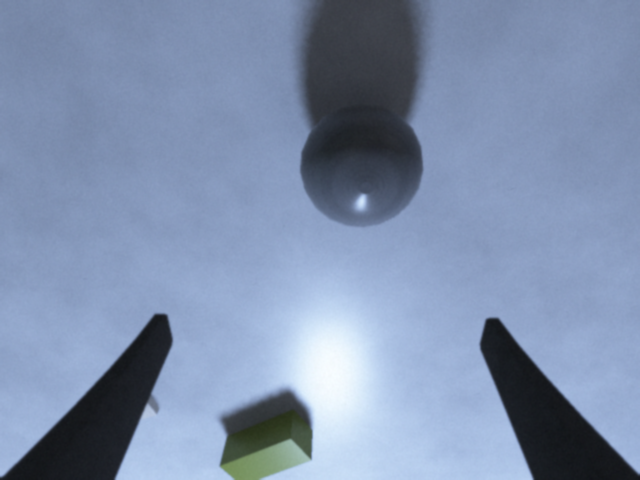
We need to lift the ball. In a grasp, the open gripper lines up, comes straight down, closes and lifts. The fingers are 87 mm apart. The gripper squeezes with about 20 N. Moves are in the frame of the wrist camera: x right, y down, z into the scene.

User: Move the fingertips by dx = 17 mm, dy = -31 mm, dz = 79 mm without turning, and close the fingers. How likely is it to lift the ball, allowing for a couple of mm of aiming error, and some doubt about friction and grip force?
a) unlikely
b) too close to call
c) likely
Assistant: a

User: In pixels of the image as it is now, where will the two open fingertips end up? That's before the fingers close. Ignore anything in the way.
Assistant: [268, 226] and [450, 228]

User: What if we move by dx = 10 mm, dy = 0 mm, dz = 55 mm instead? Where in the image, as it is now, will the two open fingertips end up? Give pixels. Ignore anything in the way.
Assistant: [243, 298] and [451, 300]

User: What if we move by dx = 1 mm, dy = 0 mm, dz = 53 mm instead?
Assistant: [220, 299] and [430, 301]
